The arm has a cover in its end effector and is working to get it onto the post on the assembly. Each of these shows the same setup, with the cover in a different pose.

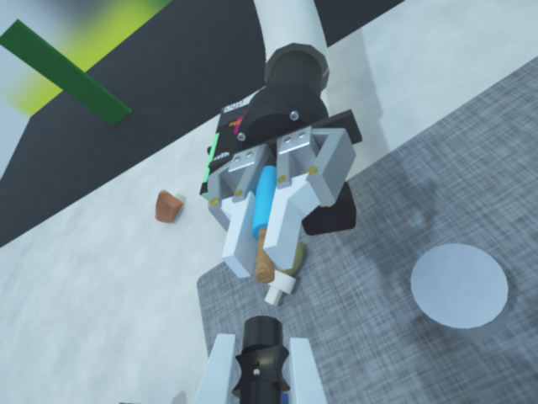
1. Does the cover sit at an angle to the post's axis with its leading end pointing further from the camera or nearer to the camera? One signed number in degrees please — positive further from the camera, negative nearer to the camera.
0

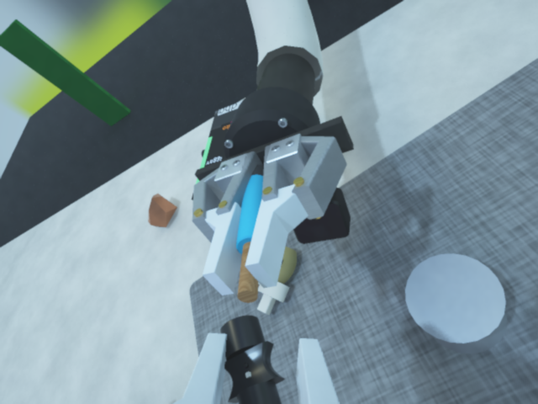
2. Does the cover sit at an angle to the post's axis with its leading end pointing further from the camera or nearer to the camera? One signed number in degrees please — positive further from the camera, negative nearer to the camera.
-6

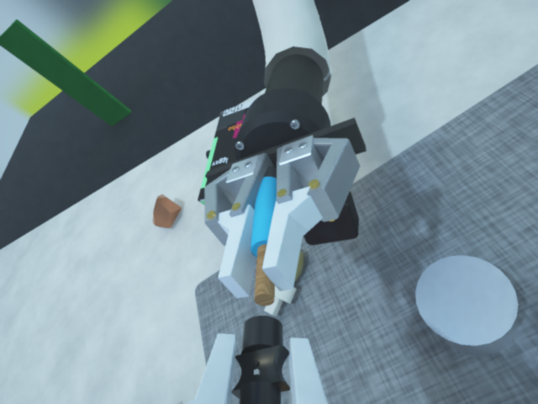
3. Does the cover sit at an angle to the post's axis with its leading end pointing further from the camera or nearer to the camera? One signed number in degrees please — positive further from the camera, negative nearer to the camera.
0
